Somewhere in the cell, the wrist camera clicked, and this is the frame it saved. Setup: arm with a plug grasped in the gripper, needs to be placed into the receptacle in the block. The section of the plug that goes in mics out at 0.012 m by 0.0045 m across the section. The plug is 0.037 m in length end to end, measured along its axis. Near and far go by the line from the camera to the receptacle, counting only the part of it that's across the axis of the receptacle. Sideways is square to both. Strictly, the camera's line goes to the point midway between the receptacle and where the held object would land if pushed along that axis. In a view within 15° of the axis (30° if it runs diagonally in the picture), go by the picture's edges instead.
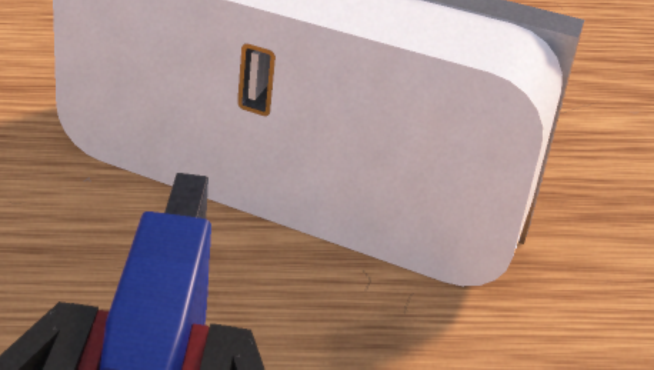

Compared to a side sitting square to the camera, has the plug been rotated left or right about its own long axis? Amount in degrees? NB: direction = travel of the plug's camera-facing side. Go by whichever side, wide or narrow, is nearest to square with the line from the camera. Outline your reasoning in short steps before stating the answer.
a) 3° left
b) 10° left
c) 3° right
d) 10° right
Across its tip, its midline runs from [175, 205] to [206, 209]
Square to the camera, that would run from [175, 203] to [206, 211]
So it's rolled about 10° left
Final answer: b
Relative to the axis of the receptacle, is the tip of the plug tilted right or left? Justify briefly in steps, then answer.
Tip at [191, 207]
20 mm back along its center line: [163, 309]
If it were straight, that would be at [118, 298]
The difference has a component of 41.2 px right
At about 8.09 px/mm, that's 41.2 / 8.09 = 5.1 mm
Its tail end leans asin(5.1 / 20) = 15° that way, so its tip points left
Final answer: Left
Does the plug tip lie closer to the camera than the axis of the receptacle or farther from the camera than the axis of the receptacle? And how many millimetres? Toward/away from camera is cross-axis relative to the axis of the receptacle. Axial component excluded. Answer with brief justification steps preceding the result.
Tip at [191, 207], receptacle at [256, 80]
Gap along the axis ≈ 42.2 mm
Pushed straight in, it lands at [302, 69]
Its miss has a component of 37.7 px closer to the camera
Scale that way ≈ 4.54 px/mm
Offset = 37.7 / 4.54 = 8.3 mm
Final answer: 8.3 mm closer
